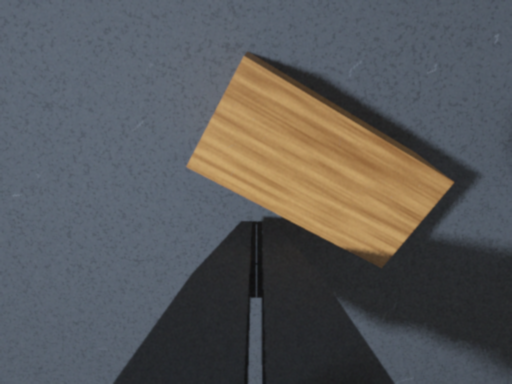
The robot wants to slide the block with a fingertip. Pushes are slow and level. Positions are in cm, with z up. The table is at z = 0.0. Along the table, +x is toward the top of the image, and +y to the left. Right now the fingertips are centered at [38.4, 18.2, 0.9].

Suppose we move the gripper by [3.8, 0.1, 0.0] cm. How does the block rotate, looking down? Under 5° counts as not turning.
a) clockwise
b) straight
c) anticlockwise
a
